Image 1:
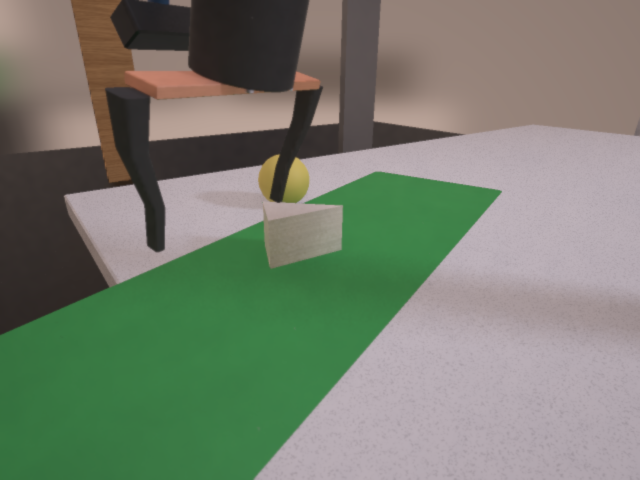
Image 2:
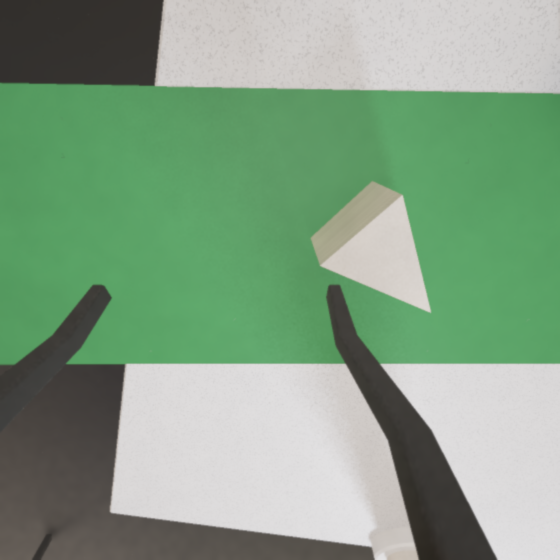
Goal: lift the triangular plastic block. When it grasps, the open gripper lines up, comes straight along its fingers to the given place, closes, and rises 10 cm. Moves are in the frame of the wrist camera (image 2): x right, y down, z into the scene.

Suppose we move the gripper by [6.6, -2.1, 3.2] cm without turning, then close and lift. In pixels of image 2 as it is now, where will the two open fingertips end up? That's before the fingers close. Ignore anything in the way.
[253, 254] and [427, 254]

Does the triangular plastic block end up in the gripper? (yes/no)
yes

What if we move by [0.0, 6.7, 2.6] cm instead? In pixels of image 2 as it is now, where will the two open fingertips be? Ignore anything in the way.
[137, 406] and [319, 405]

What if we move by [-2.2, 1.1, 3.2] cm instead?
[106, 307] and [281, 307]
